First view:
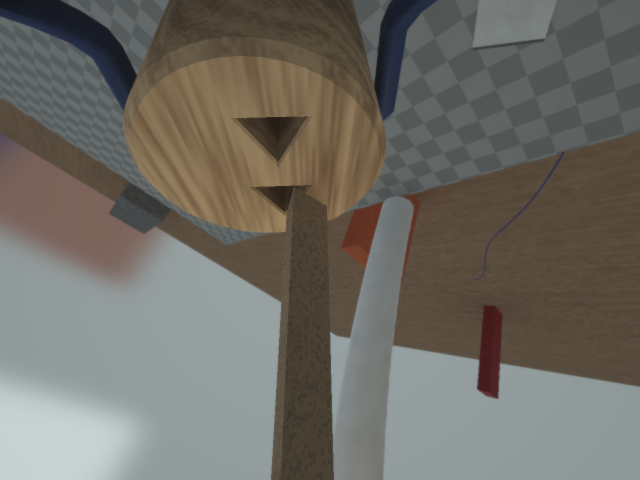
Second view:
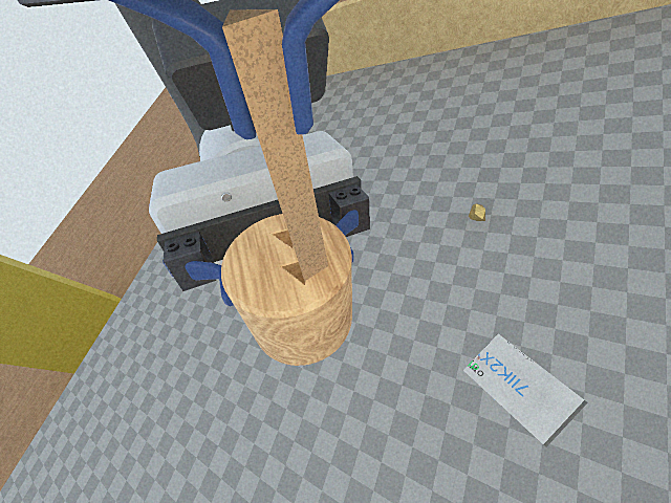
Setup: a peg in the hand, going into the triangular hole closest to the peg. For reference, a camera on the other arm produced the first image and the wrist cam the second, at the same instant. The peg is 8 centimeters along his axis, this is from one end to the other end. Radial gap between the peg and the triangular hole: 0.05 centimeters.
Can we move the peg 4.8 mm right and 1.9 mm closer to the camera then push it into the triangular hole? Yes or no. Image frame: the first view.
No. That move goes the wrong way. Swing the peg's rear end 3° right, pivoting on its tip. Turn it 43° counterclockwise, as seen from its rear end. Move the peg 4.8 mm left and 1.9 mm closer to the camera. Then slide it straight in.
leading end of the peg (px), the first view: (302, 202)
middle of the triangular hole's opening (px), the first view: (282, 197)
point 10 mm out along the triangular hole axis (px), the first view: (282, 232)
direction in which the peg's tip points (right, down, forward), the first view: [0.00, -0.87, 0.49]
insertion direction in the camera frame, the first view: [-0.05, -0.87, 0.49]
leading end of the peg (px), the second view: (312, 268)
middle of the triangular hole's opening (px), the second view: (299, 268)
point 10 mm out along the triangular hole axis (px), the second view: (295, 252)
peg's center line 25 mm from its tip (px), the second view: (300, 224)
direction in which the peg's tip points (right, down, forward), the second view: [0.12, 0.62, 0.77]
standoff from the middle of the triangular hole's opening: 0.3 mm
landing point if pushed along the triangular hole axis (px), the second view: (312, 268)
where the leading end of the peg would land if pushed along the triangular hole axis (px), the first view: (302, 201)
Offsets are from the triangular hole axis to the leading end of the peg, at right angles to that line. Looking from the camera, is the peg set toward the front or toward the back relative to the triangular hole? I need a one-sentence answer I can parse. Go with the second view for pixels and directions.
It is set toward the front.
